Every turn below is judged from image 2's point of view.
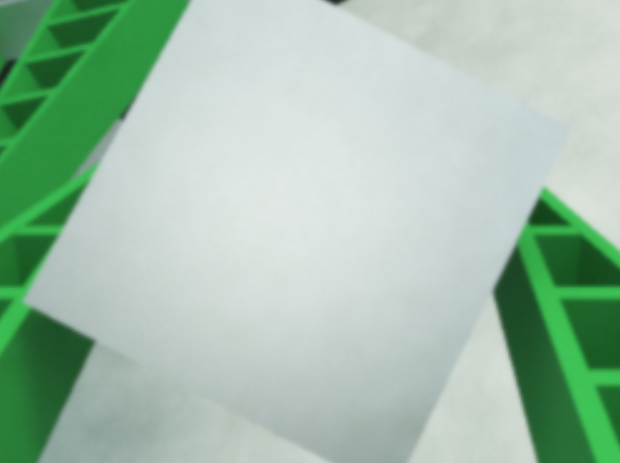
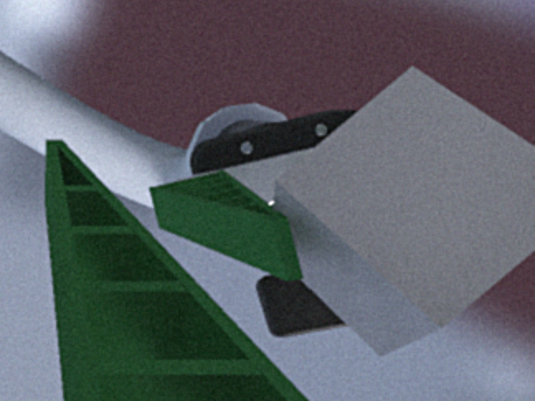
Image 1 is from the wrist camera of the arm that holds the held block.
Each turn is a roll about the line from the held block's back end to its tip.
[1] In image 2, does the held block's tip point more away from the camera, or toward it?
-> toward
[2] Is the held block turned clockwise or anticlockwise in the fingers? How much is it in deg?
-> anticlockwise, 27°
